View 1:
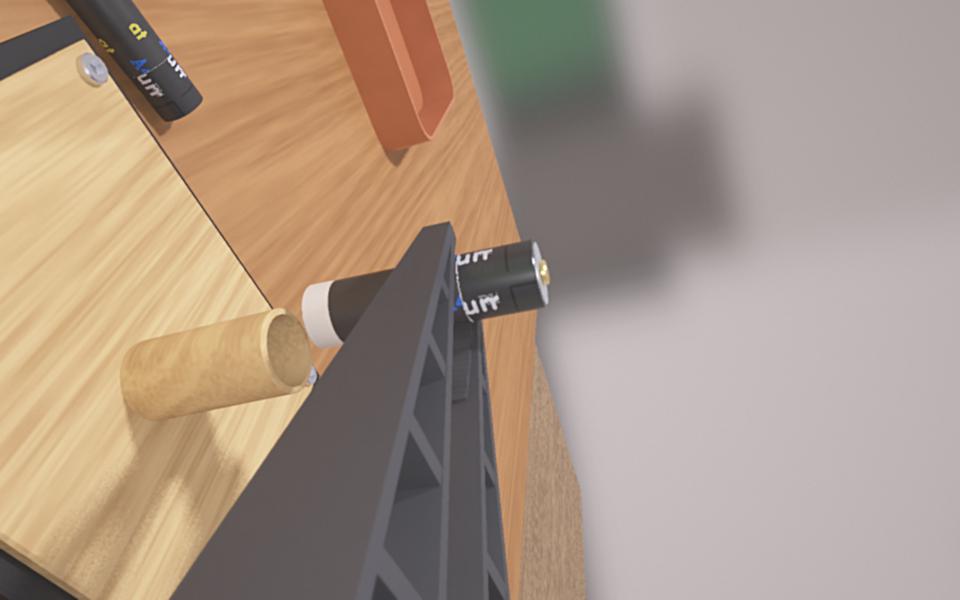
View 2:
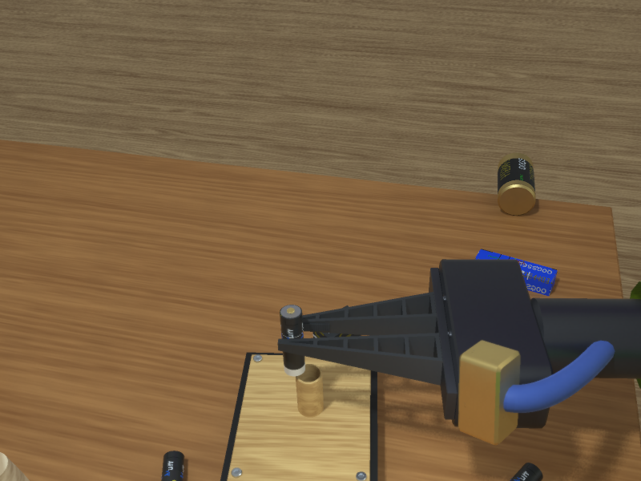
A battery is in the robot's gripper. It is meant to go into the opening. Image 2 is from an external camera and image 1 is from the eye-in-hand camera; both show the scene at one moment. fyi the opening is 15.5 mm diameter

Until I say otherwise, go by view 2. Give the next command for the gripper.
Tilt the battery's rear end 2° nearer to the camera, pivoting on its leading end. Shift the battery 9.2 mm to the right and 1.0 mm nearer to the camera. Then guide it straight in.
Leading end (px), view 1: (317, 316)
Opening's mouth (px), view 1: (289, 350)
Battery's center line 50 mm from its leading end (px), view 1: (541, 273)
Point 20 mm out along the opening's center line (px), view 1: (376, 331)
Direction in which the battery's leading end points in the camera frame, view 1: [-0.96, 0.18, 0.20]
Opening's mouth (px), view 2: (308, 373)
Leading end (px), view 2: (294, 369)
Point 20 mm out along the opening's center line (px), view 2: (307, 352)
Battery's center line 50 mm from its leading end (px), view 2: (290, 311)
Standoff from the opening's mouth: 4.1 mm
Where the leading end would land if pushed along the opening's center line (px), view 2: (295, 373)
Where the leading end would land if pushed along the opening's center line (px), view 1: (301, 320)
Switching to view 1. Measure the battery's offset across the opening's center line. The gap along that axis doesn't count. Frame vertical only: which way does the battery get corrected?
Toward the bottom
